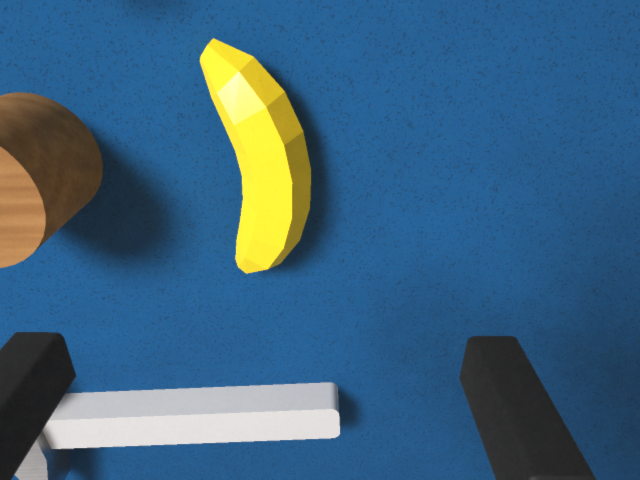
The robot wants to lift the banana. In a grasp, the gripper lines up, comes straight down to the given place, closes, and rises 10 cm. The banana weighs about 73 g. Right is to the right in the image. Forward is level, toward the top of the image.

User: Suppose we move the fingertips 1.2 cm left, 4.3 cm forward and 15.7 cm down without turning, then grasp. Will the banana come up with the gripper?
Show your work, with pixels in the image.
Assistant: Open fingertips: [181, 46] and [357, 48]
Their height above the table: 0.7 cm
Way in: clear.
The fingers overlap it by 1.2 cm from their tips.
They meet a corner or a slope.
That's too steep for friction to hold.
Answer: No.

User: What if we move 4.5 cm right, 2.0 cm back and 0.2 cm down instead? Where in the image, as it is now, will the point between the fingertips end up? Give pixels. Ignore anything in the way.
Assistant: [468, 414]
